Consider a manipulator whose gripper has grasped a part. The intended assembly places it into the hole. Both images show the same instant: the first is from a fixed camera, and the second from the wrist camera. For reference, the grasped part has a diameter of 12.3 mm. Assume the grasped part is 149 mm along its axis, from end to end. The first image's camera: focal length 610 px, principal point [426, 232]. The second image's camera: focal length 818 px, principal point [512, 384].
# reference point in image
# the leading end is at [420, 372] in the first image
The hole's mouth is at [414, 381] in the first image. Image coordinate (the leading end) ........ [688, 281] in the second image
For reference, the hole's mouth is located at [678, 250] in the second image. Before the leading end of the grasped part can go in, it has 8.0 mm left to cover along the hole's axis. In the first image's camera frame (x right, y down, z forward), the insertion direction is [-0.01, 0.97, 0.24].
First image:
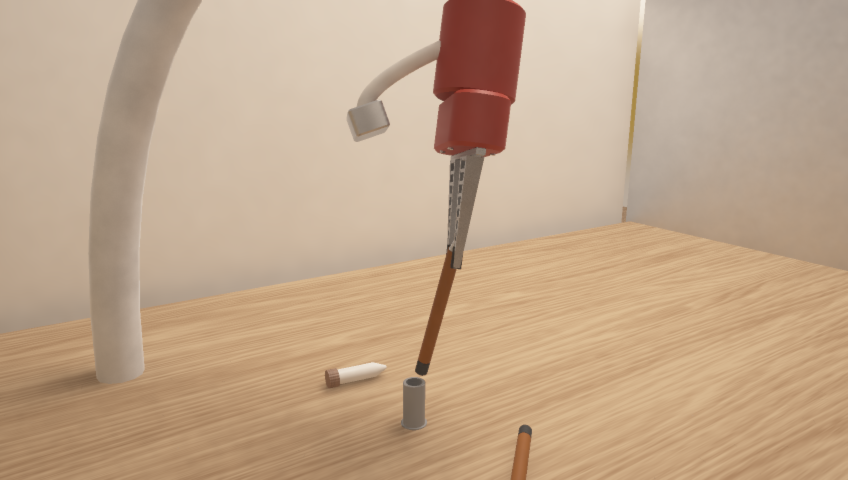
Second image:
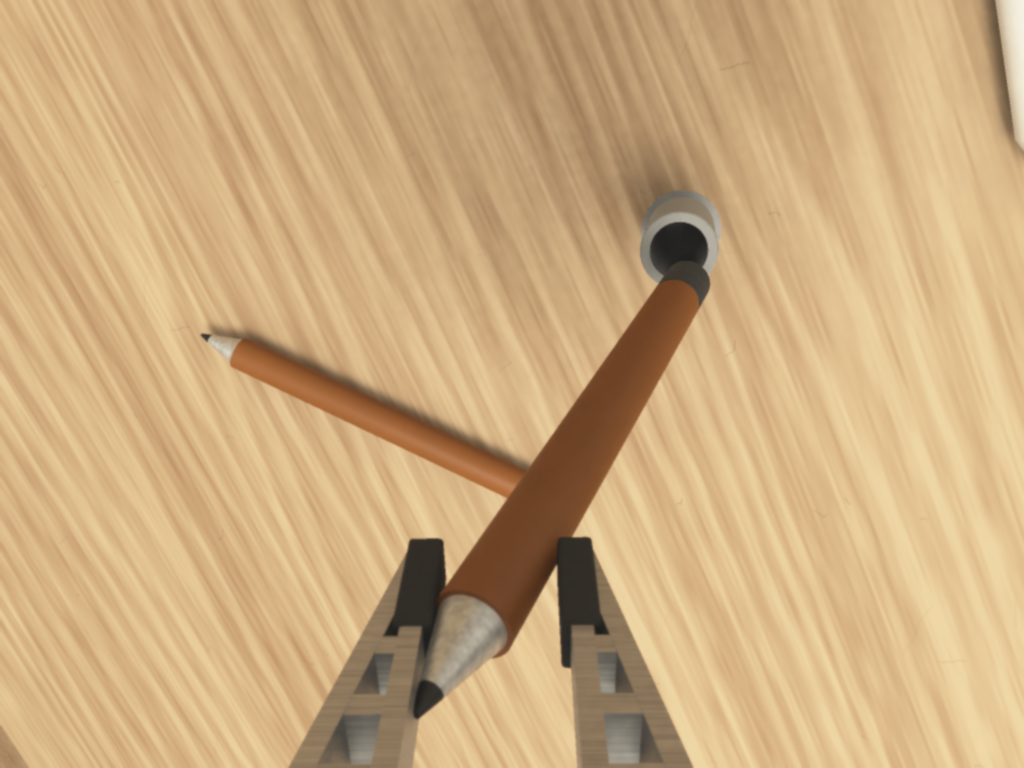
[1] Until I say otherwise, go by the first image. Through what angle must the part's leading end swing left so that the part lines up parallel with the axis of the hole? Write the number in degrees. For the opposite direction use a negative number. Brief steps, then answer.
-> Leading end at [420, 372]
50 mm back along its center line: [432, 328]
If it were straight, that would be at [421, 323]
The difference has a component of 11.6 px right
At about 1.08 px/mm, that's 11.6 / 1.08 = 10.7 mm
Its back end leans asin(10.7 / 50) = 12° that way, so its leading end points left
Answer: -12
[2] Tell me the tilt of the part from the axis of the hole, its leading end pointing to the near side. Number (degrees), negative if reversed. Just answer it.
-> -10
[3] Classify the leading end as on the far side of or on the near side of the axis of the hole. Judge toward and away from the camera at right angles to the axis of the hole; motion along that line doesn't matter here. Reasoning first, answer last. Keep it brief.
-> Leading end at [420, 372], hole at [414, 381]
Gap along the axis ≈ 8.0 mm
Pushed straight in, it lands at [420, 379]
Its miss has a component of 2.0 px to the far side
Scale that way ≈ 0.5 px/mm
Offset = 2.0 / 0.5 = 4.0 mm
Answer: far side
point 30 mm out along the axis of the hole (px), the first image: [414, 352]
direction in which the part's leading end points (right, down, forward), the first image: [-0.22, 0.89, 0.40]
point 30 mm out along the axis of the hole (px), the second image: [676, 270]
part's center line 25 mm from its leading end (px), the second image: [664, 318]
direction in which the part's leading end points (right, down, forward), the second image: [0.40, -0.46, 0.79]
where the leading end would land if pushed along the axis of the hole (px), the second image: [688, 275]
